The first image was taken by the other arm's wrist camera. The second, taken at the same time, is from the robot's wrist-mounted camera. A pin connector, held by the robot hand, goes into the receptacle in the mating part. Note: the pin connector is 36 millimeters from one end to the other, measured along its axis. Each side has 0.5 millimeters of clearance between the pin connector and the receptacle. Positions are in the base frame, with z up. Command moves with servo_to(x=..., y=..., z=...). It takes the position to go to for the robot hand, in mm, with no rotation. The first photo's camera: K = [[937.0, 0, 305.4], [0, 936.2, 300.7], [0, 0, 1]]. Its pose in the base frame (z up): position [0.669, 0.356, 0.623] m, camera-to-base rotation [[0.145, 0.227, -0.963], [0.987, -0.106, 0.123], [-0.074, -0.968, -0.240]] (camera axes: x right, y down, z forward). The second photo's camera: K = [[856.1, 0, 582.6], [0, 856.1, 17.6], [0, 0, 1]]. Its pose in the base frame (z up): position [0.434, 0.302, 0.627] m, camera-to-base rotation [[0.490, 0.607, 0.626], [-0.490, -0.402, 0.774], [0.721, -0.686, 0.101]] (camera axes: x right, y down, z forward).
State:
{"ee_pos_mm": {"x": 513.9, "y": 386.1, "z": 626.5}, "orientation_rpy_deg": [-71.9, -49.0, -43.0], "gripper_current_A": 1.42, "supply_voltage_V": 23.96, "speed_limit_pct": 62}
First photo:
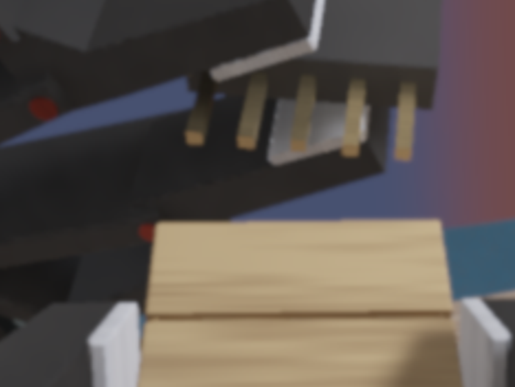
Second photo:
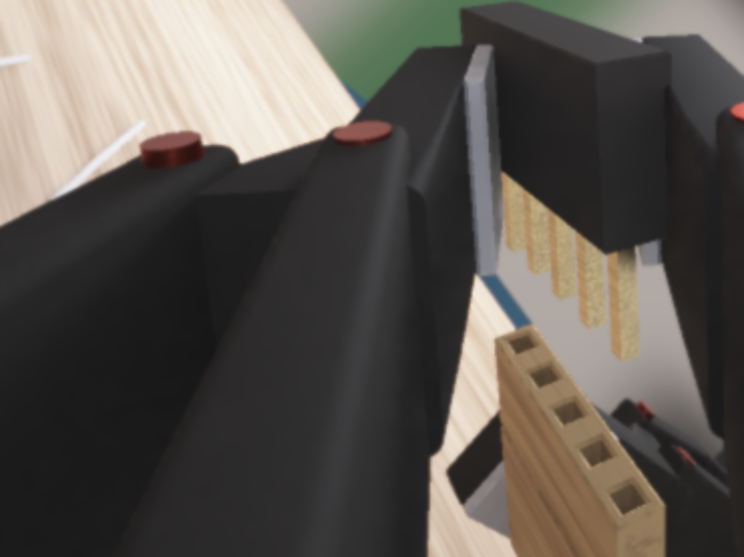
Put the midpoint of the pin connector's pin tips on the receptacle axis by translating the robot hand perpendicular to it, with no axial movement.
servo_to(x=513.7, y=386.0, z=626.3)
